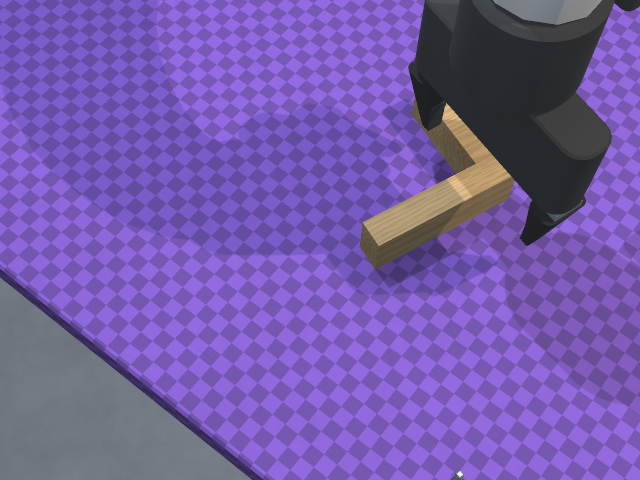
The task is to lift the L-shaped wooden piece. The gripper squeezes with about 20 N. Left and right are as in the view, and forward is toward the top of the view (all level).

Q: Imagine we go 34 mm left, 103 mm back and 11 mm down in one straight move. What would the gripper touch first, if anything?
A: The L-shaped wooden piece
